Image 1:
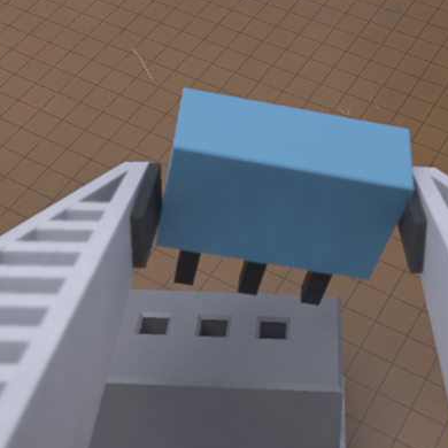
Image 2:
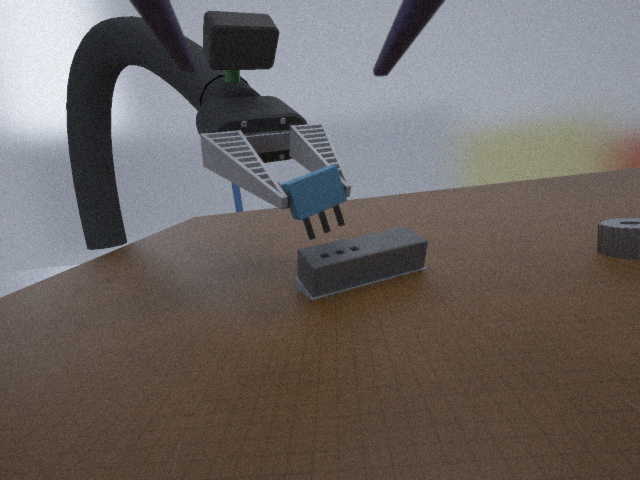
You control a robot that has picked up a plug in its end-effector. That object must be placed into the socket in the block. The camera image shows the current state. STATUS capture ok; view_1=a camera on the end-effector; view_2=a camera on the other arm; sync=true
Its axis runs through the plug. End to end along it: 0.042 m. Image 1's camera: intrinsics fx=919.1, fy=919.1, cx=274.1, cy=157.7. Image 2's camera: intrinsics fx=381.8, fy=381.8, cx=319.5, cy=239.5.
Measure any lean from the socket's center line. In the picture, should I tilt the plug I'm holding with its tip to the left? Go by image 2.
Yes

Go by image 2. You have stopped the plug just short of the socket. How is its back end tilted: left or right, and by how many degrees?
Left, 19°

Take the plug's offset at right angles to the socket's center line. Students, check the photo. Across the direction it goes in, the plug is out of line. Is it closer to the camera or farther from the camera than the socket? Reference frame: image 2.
Farther

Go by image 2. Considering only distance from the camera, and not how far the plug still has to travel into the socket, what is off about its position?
It is too far from the camera

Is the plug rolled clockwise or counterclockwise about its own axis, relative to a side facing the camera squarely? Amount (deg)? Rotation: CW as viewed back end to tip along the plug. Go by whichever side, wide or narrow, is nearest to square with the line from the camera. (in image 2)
counterclockwise, 22 degrees

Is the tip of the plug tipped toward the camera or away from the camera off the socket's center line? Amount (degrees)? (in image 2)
toward, 9 degrees

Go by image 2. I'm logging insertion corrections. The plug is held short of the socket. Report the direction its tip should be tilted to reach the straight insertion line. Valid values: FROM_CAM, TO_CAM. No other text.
FROM_CAM

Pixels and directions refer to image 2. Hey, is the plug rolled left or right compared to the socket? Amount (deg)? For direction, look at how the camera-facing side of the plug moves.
right, 2 degrees

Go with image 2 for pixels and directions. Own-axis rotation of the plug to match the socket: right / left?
left
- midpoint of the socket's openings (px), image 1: (213, 325)
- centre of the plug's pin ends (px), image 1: (247, 286)
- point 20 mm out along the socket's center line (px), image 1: (210, 244)
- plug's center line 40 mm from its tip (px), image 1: (295, 144)
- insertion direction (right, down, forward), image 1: [-0.01, 0.87, 0.50]
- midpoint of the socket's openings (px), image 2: (339, 251)
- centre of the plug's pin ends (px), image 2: (327, 231)
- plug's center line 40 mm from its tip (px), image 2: (309, 176)
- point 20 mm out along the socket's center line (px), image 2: (341, 226)
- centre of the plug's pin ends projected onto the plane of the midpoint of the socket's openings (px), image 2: (326, 250)
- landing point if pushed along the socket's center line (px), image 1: (248, 346)

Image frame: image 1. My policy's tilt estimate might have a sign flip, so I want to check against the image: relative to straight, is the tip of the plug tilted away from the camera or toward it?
The tip is tilted away from the camera.

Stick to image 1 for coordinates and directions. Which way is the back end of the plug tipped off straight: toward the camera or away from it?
The back end is tipped toward the camera.
